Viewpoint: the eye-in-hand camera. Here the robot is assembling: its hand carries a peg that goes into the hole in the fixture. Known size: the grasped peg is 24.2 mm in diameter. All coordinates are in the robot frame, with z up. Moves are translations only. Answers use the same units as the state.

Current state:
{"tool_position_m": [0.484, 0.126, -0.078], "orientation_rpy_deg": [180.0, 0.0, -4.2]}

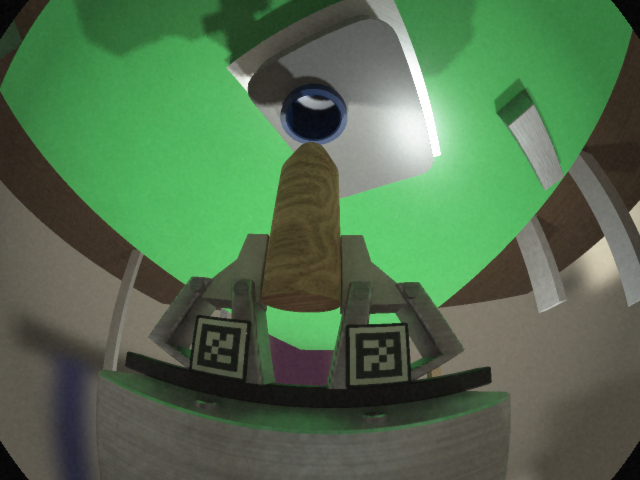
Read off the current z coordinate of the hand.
-0.078 m

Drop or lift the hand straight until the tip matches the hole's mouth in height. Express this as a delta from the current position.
[0.000, 0.000, -0.020]

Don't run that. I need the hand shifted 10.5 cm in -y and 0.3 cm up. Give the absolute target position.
[0.484, 0.021, -0.075]
